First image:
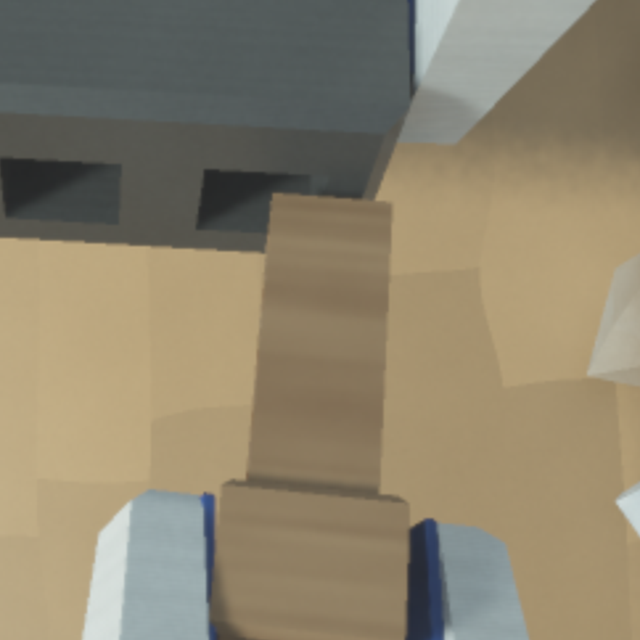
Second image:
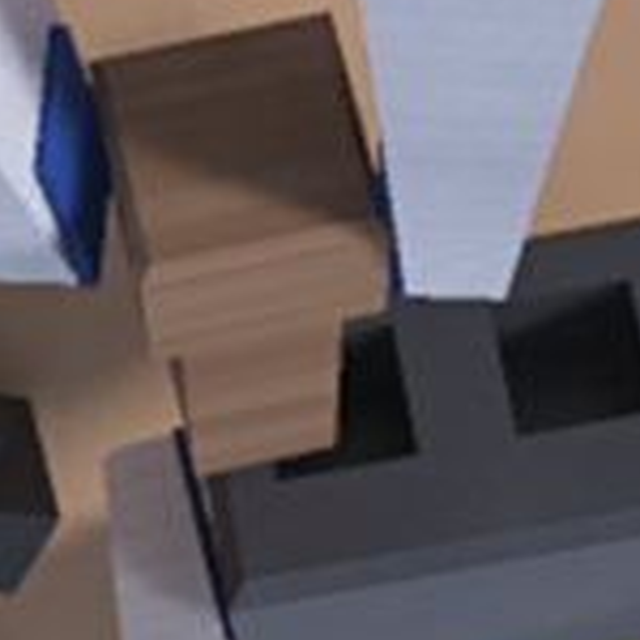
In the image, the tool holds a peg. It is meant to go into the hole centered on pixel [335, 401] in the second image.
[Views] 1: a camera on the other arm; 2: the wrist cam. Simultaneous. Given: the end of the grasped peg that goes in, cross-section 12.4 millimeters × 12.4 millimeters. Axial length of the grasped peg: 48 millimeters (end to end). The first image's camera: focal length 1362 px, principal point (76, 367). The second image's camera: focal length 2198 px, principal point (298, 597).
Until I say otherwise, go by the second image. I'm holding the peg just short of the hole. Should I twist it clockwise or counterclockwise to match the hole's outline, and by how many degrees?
Clockwise, 3 degrees.
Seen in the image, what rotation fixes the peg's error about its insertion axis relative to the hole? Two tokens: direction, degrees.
clockwise 3
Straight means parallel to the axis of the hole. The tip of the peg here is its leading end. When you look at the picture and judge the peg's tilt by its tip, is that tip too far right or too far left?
The tip is too far left.
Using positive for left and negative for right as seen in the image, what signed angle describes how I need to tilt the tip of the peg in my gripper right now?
-3°
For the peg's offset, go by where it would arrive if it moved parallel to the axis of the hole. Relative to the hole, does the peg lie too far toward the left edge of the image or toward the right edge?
It lies too far toward the left edge.
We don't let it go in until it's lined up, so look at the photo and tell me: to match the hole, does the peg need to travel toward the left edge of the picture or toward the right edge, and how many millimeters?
Toward the right edge, 8 mm
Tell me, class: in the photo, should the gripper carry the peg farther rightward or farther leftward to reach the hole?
It should carry it farther rightward.
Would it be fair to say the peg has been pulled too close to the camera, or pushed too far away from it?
pushed
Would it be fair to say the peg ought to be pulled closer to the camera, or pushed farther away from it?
pulled
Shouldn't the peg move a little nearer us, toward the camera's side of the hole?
Yes
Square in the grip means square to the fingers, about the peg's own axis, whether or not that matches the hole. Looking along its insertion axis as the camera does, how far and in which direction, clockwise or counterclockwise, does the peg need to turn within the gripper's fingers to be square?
It needs to turn 18° clockwise in the fingers.
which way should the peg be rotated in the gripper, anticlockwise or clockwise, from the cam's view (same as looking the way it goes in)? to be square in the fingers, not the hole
clockwise
